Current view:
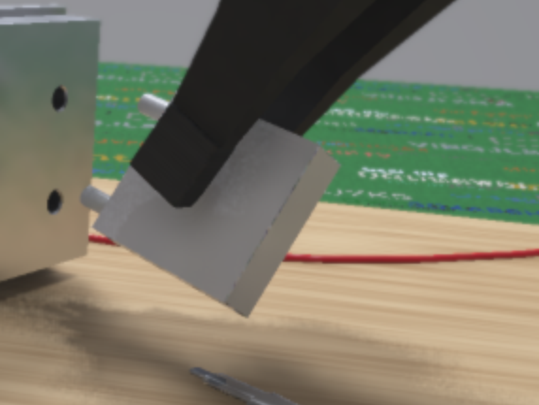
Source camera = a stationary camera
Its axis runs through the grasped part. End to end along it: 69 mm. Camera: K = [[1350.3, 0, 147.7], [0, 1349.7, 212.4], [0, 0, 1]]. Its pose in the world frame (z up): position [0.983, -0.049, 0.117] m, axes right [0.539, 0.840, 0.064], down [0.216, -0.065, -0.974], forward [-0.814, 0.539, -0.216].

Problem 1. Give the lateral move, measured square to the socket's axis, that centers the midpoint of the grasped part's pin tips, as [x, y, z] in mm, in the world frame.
[-1.1, 2.3, -4.2]

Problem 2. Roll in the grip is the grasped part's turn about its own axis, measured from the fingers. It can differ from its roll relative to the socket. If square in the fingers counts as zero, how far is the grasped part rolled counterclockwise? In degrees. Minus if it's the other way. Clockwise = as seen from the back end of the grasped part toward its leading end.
-21

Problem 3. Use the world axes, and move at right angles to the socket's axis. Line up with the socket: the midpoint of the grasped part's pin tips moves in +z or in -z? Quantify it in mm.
-z, 4.2 mm

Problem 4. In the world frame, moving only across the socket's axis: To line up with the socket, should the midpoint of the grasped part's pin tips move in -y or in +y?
+y

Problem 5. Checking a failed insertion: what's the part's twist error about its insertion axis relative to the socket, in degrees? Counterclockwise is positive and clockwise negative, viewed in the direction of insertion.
-30°

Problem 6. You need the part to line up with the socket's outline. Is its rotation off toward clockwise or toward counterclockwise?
It's off toward clockwise.

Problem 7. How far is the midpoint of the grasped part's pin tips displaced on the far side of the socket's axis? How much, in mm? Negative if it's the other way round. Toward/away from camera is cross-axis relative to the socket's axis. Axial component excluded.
-3.4

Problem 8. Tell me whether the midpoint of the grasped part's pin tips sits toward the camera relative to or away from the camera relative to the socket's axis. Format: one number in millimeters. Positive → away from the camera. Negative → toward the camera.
-3.4

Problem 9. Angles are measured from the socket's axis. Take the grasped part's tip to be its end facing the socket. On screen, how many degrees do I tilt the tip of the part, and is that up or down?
12°, down

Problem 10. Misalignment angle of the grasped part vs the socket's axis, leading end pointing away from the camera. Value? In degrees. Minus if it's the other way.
13
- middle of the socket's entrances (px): x=57, y=150
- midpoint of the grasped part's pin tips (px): x=115, y=149
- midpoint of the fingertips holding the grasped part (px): x=190, y=185
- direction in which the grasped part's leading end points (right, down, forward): [-0.65, -0.35, 0.67]
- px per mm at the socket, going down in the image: 3.2
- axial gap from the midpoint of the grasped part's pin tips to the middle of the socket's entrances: 23.1 mm
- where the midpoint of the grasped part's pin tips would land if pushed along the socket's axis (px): x=53, y=138
